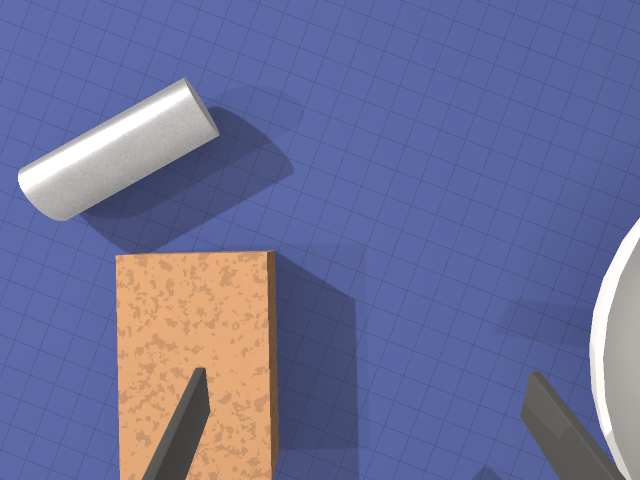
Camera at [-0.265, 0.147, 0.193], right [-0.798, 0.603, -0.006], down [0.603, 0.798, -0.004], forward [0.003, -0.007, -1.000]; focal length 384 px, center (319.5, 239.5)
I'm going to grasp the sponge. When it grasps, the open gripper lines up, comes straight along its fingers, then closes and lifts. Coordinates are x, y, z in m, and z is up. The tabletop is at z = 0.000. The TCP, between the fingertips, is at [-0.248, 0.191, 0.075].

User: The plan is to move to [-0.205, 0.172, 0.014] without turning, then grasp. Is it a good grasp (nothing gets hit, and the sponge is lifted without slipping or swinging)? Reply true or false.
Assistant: false

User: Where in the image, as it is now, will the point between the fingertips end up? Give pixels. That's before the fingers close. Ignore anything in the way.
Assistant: [251, 362]

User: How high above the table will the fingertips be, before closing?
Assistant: 0.014 m

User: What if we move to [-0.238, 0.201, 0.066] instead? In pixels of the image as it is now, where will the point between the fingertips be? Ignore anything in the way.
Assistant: [355, 422]

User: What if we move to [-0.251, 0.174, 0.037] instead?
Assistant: [335, 315]

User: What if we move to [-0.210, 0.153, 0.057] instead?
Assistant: [210, 350]

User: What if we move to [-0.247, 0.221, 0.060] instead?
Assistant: [409, 443]
